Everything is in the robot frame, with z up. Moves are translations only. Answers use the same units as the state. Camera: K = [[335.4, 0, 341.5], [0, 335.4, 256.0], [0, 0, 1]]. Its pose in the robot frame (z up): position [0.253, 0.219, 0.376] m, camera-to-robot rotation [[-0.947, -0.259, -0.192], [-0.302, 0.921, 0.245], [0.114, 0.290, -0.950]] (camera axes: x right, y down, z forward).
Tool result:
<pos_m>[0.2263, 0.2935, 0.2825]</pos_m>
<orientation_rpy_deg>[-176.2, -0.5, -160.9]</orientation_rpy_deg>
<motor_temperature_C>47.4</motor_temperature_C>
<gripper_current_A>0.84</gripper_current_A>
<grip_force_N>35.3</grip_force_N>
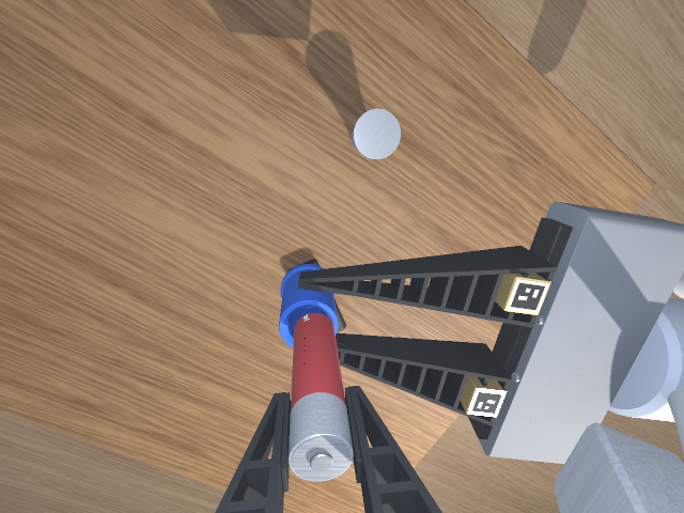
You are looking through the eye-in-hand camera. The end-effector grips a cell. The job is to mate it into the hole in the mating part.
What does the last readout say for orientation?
[-176.2, -0.5, -160.9]
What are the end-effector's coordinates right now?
[0.2263, 0.2935, 0.2825]
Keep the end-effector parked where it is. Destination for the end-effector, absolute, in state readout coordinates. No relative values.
[0.2263, 0.2935, 0.2825]
